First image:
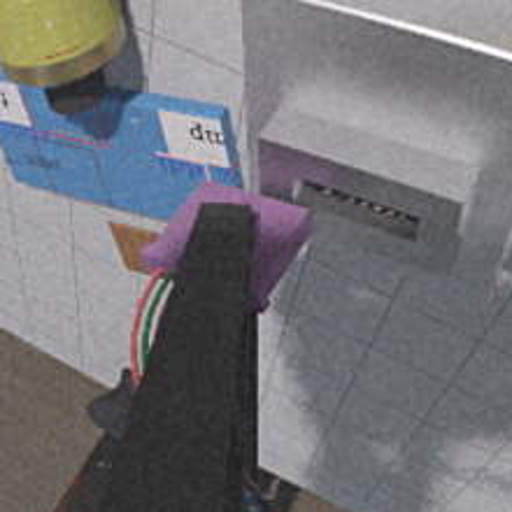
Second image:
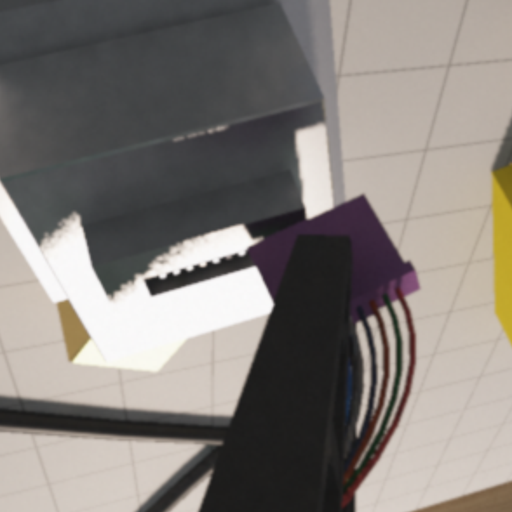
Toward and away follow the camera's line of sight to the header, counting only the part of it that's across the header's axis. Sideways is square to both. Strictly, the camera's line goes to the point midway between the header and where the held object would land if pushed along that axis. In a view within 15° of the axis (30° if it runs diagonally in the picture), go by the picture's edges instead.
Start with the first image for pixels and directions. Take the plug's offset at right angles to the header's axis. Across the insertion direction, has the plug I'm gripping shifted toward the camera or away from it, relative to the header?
It has shifted away from the camera.
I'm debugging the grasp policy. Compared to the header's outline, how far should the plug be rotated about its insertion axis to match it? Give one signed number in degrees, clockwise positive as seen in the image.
8°
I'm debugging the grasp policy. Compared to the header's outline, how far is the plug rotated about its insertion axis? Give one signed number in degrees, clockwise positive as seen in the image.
-8°
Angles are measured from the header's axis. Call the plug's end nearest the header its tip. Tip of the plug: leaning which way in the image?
Right
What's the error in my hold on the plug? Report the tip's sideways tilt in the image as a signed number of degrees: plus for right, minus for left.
2°
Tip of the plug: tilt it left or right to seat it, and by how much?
Left by 2°
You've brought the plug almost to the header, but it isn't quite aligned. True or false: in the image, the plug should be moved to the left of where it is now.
False
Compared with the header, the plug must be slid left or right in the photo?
Right
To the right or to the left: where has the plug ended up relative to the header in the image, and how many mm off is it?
To the left, 12.6 mm
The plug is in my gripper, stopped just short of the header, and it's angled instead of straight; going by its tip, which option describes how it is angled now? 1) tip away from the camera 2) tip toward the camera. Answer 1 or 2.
2
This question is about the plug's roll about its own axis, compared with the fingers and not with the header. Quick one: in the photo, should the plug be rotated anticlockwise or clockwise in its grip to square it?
It should be rotated clockwise in its grip.
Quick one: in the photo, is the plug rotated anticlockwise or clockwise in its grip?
It's rotated anticlockwise in its grip.
